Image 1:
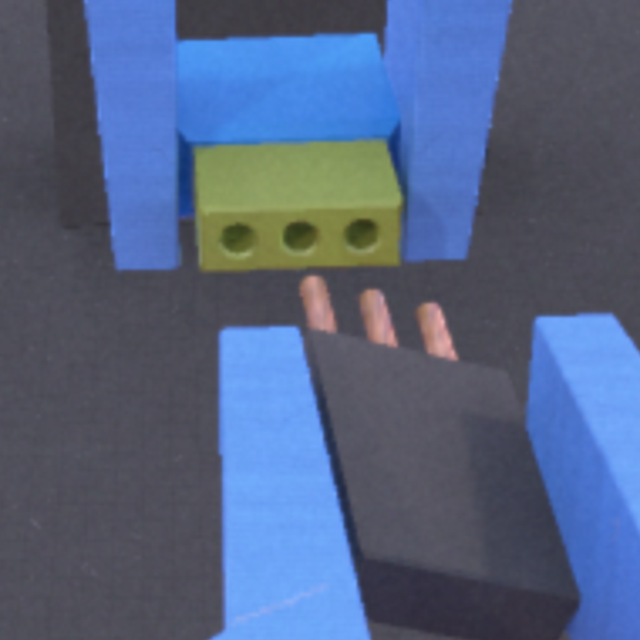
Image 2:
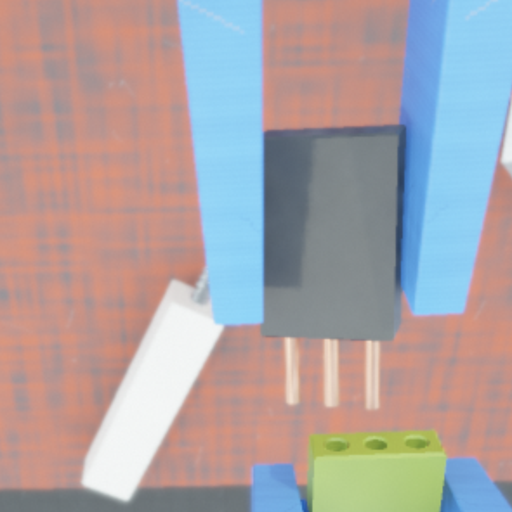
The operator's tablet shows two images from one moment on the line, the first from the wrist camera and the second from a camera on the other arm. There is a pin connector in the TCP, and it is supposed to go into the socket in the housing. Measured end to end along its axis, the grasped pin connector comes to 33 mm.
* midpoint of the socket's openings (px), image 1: x=300, y=238
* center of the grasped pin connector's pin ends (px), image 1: x=370, y=299
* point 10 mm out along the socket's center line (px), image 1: x=312, y=305
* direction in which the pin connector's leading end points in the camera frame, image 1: [-0.03, -0.59, 0.80]
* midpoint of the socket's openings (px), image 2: x=376, y=443
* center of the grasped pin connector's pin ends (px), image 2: x=331, y=403
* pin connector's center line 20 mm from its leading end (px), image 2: x=329, y=250
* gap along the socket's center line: 4.1 mm
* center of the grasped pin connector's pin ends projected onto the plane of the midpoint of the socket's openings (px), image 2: x=330, y=431
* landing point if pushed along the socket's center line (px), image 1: x=364, y=272

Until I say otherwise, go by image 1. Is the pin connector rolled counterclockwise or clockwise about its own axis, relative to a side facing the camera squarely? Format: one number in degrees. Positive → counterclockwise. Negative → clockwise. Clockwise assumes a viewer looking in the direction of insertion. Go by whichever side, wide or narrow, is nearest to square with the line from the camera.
-35.0

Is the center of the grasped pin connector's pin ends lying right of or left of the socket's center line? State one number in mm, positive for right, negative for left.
4.6

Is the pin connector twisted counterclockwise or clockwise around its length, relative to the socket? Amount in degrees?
19.7 deg clockwise

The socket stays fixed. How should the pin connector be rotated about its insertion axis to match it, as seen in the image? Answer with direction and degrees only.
counterclockwise 19.7 degrees

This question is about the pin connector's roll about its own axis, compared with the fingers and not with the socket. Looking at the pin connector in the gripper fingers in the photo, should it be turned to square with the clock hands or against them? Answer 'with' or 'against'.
against

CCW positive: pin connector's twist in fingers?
-19.7°

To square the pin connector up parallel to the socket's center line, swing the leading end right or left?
right

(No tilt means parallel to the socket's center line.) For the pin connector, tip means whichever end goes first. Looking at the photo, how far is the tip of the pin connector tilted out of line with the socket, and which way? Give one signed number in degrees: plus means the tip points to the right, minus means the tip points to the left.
-1.6°

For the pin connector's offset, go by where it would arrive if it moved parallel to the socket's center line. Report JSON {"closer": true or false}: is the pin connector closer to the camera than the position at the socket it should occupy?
{"closer": false}

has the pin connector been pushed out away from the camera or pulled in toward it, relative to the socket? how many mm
pushed out away from the camera, 4.5 mm

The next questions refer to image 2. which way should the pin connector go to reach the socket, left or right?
right

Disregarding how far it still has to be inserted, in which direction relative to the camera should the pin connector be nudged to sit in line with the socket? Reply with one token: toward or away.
toward
